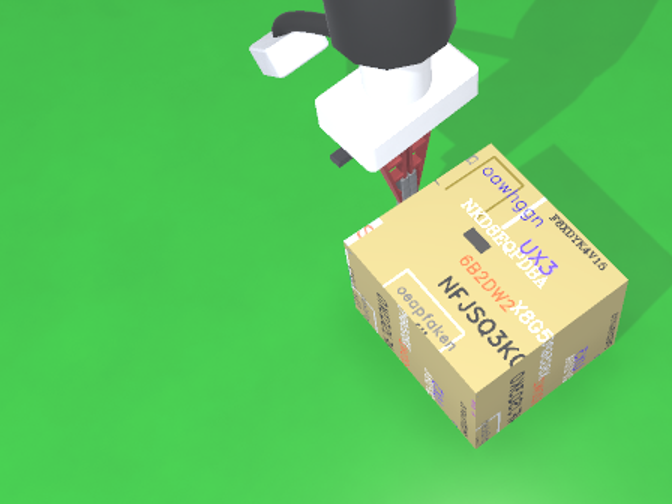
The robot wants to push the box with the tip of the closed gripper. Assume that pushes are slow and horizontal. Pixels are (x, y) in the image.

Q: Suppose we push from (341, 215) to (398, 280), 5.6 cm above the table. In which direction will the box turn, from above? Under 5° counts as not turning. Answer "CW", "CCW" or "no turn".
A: CCW
